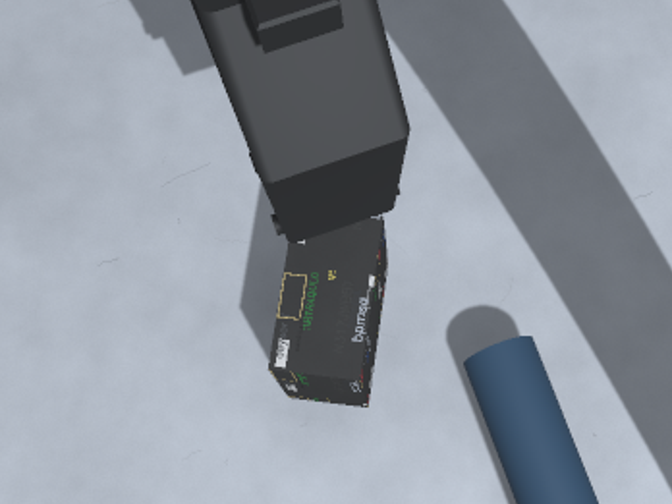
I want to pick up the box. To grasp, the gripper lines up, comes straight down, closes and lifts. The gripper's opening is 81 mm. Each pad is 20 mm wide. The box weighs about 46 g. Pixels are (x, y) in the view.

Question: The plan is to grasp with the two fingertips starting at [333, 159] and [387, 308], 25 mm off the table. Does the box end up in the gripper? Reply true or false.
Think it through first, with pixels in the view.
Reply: Way in: a finger hits the box at [366, 301].
Answer: false
